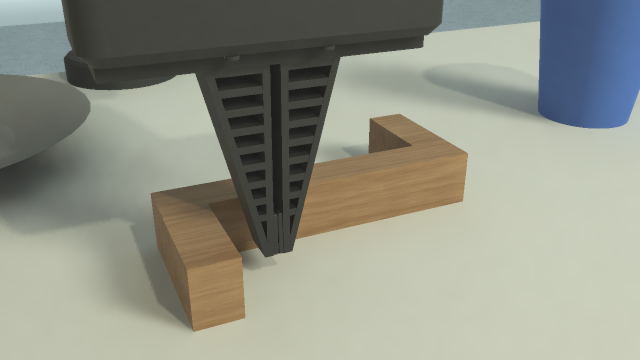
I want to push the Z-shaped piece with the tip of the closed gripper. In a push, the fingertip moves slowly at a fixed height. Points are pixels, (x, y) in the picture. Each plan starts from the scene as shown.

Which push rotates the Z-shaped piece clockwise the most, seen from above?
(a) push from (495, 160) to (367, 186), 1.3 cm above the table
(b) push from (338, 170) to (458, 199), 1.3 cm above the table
(b)

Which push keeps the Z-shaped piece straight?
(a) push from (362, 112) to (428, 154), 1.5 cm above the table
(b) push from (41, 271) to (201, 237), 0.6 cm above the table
(b)

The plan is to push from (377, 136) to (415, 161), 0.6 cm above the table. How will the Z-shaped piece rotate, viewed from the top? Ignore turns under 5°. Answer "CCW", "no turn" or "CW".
CW

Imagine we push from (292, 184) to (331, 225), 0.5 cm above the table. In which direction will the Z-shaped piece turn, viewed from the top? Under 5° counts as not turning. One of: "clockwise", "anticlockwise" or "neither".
neither

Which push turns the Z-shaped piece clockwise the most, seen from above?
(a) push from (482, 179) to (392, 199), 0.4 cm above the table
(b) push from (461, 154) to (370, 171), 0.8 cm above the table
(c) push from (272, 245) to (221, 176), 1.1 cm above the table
(c)

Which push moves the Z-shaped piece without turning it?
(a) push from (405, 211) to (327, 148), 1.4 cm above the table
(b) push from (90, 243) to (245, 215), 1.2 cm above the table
(b)
